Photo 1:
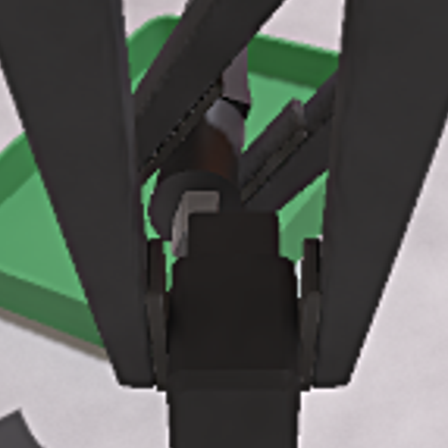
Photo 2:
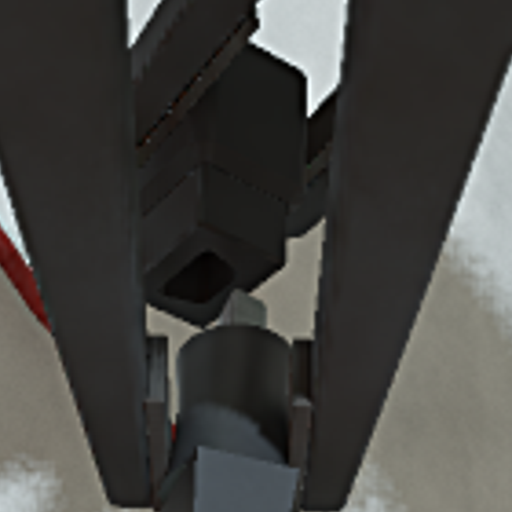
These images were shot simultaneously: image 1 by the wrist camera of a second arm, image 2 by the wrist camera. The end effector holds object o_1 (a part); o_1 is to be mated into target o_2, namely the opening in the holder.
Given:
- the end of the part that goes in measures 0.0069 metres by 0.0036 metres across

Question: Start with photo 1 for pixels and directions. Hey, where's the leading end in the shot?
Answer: (191, 246)
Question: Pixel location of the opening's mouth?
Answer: (233, 253)
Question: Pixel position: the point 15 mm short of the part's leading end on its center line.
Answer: (199, 156)
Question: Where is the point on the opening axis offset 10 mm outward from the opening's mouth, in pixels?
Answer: (233, 190)
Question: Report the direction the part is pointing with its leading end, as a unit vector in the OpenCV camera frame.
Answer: [-0.04, 0.78, -0.63]
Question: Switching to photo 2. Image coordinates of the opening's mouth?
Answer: (201, 280)
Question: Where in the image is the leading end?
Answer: (241, 312)
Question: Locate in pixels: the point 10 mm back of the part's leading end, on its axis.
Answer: (232, 406)
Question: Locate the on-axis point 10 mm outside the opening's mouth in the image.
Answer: (194, 376)
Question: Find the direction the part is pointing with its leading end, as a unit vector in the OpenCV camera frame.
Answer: [0.08, -0.85, 0.52]
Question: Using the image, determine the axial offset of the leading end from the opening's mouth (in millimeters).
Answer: 1.2 mm
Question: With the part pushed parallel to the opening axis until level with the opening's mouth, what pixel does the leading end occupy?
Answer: (241, 301)
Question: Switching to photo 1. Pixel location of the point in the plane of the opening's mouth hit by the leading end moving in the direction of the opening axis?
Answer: (191, 254)
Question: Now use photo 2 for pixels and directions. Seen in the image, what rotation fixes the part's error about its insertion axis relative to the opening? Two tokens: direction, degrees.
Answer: clockwise 19
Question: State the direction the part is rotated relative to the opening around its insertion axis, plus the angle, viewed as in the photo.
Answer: counterclockwise, 19°
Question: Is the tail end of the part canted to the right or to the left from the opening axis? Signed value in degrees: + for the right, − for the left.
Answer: -2
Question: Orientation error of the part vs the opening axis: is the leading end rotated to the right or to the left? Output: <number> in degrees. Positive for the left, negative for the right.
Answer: -2
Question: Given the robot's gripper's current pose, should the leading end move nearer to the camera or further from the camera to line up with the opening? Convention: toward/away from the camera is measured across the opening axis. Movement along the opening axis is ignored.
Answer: Nearer
